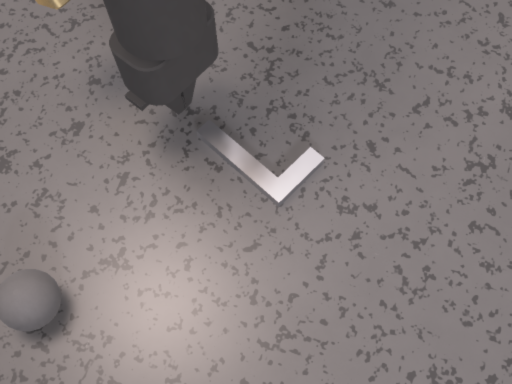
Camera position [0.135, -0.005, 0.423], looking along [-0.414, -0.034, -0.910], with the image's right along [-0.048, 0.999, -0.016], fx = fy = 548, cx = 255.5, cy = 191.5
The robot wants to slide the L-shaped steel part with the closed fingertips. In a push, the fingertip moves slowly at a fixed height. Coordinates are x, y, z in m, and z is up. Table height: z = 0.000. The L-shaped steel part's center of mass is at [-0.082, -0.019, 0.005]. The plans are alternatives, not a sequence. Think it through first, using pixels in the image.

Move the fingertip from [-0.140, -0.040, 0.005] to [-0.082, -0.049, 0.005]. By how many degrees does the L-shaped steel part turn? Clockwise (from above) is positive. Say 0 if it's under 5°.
Center of mass: [259, 164]
Path: [238, 106] to [224, 162]
Looking along the push, its line passes 0.030 m right of the center of mass.
Pushing on the right turns it counterclockwise.
Answer: -28

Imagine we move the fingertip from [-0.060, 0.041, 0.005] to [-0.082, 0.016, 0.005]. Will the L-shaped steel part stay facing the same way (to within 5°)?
Center of mass: [259, 164]
Path: [330, 190] to [300, 165]
Looking along the push, its line passes 0.023 m right of the center of mass.
Pushing on the right turns it counterclockwise.
Answer: No

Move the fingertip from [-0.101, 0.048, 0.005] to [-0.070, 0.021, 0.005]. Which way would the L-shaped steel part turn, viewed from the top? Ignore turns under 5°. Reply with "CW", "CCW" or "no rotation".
Center of mass: [259, 164]
Path: [337, 147] to [305, 178]
Looking along the push, its line passes 0.037 m left of the center of mass.
Pushing on the left turns it clockwise.
Answer: CW

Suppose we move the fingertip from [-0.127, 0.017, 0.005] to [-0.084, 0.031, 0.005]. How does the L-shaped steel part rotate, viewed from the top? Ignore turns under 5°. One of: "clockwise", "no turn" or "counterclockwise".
Center of mass: [259, 164]
Path: [301, 120] to [317, 163]
Looking along the push, its line passes 0.048 m left of the center of mass.
Pushing on the left turns it clockwise.
Answer: clockwise
